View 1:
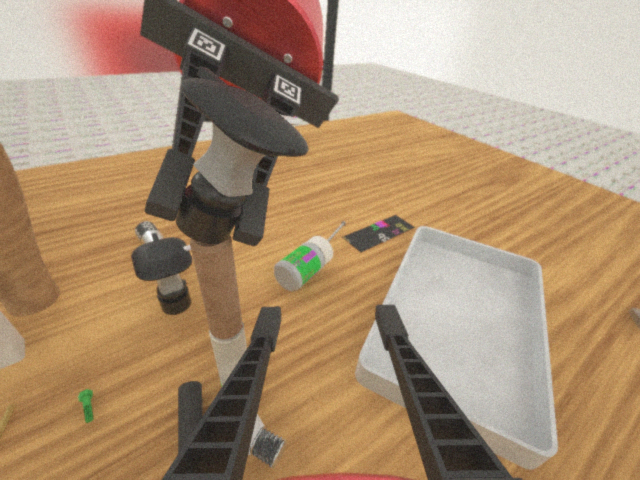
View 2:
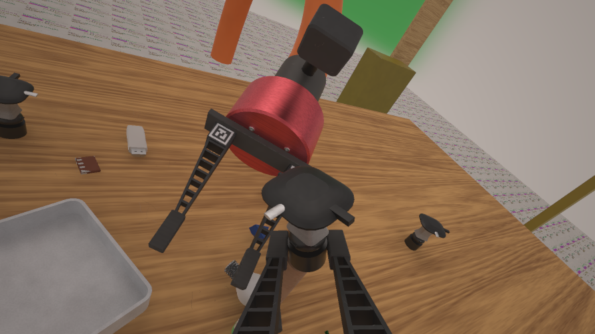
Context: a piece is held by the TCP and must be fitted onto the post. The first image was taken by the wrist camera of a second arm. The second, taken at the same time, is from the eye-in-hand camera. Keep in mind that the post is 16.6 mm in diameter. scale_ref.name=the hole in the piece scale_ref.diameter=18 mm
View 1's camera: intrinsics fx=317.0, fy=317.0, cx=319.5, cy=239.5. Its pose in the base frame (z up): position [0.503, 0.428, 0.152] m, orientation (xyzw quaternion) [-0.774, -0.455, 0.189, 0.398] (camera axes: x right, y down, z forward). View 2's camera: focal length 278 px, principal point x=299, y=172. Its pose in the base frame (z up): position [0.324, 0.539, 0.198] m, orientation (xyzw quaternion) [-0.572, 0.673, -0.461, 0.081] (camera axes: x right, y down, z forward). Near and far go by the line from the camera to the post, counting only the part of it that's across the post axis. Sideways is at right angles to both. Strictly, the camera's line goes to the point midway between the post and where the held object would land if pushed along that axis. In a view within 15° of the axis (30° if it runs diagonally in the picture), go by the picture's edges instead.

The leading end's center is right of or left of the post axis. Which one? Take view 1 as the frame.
Left
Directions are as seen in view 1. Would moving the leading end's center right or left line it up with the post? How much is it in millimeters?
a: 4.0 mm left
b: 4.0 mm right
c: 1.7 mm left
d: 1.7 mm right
d
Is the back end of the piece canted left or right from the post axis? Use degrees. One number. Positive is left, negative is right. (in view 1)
-25
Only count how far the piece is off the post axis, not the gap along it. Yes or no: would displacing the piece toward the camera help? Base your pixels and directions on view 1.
Yes
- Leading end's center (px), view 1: x=203, y=225
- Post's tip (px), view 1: x=210, y=236
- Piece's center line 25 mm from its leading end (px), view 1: x=225, y=175
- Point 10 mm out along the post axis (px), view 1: x=206, y=216
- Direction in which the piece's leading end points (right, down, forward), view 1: [-0.49, 0.72, 0.49]
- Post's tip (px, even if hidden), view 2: x=300, y=257
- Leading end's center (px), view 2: x=307, y=256
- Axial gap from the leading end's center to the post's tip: 4.7 mm
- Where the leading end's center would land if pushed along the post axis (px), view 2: x=303, y=260
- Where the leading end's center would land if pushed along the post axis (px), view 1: x=205, y=235
